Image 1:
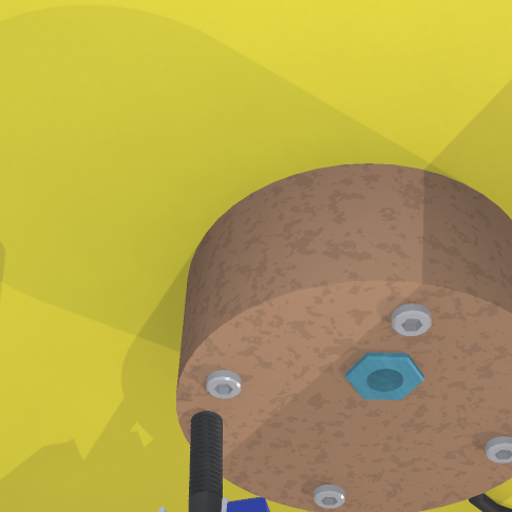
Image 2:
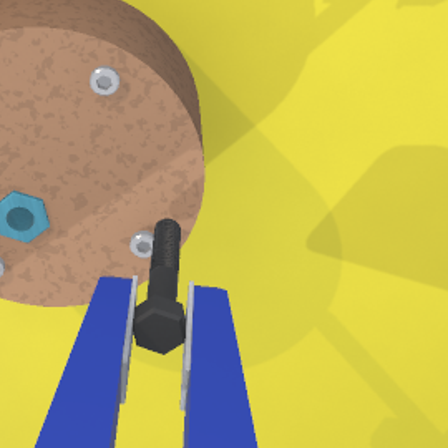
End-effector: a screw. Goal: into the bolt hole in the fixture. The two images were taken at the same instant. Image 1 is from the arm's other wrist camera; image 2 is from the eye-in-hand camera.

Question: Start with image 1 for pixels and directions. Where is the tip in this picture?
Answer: (206,420)
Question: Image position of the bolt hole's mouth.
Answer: (385,380)
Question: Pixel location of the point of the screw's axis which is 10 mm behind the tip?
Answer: (206,466)
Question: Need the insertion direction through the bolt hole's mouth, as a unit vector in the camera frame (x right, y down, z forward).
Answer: [0.08, -0.68, 0.73]
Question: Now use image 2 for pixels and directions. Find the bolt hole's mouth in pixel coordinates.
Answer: (20,219)
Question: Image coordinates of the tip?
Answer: (167,229)
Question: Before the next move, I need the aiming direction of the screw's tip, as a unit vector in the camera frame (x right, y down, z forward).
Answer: [0.09, -0.36, 0.93]
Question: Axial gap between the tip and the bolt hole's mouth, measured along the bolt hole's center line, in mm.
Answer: 2 mm
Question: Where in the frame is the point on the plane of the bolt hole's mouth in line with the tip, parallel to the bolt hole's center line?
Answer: (167,223)
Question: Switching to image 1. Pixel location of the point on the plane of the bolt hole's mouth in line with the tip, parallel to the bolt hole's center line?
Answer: (207,410)
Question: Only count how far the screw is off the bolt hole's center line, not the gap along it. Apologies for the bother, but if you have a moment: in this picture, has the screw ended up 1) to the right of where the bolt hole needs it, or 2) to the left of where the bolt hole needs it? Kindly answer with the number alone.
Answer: 2
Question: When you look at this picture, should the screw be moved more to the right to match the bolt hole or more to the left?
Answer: right
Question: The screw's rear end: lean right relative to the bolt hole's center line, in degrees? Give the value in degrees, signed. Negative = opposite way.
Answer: 2
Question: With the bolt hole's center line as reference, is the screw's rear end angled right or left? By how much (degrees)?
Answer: 2° right
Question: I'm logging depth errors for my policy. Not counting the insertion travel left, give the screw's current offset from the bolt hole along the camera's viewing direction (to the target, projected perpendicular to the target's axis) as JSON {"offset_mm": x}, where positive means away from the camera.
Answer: {"offset_mm": 9}
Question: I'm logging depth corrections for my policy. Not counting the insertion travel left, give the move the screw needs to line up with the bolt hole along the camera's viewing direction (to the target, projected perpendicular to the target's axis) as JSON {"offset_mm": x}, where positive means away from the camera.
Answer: {"offset_mm": -9}
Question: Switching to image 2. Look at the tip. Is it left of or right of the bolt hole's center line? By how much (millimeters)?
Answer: 33 mm right
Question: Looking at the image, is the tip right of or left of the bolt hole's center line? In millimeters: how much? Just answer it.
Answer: 33 mm right
